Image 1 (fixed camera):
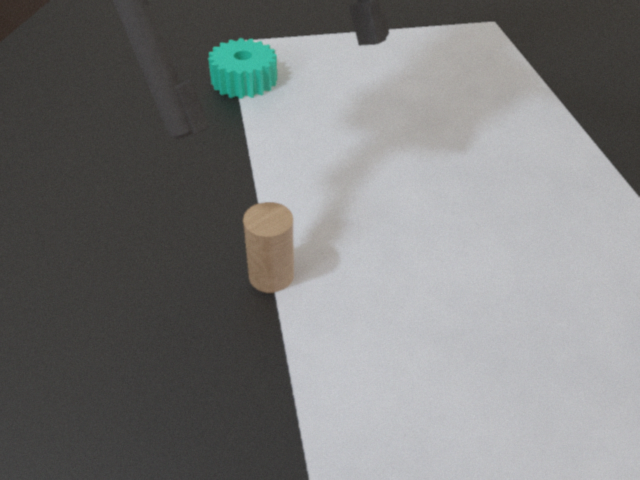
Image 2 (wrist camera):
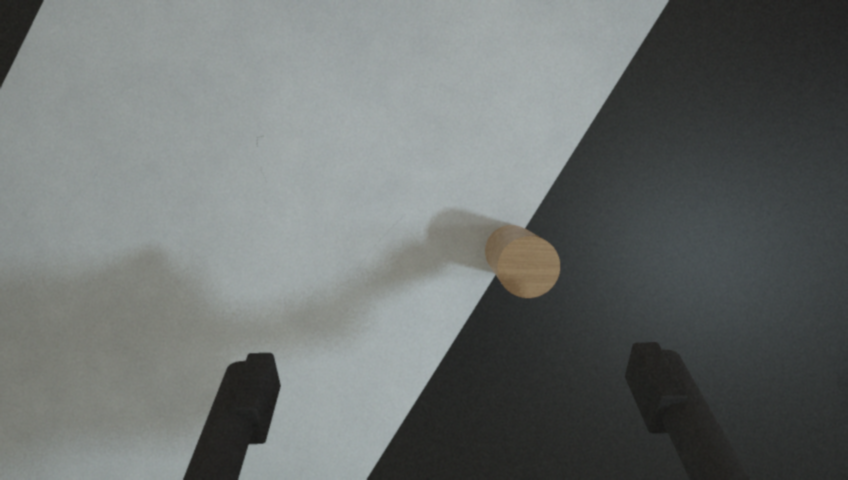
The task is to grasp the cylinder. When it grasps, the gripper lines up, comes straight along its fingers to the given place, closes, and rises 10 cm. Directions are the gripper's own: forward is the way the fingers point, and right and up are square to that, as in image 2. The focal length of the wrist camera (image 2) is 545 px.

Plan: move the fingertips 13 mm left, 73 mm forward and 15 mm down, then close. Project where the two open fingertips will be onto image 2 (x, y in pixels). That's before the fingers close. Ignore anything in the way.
(290, 270) and (535, 263)

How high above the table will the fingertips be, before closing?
25 mm

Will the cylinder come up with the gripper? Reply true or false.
false
